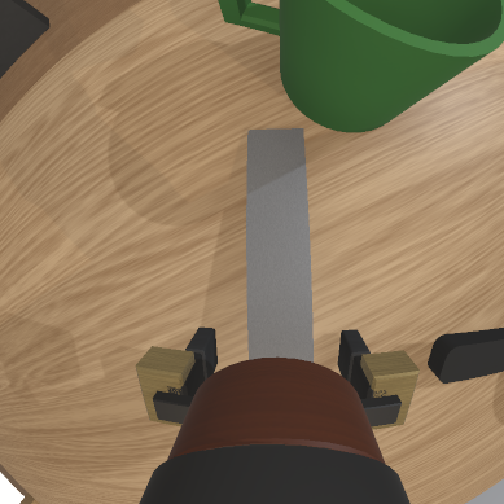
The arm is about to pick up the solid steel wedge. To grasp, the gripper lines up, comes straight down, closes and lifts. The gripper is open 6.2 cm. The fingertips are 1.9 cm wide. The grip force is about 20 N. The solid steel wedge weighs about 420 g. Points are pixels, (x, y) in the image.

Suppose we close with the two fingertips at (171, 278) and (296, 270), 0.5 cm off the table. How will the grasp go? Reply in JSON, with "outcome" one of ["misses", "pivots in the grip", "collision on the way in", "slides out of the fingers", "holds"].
{"outcome": "collision on the way in"}
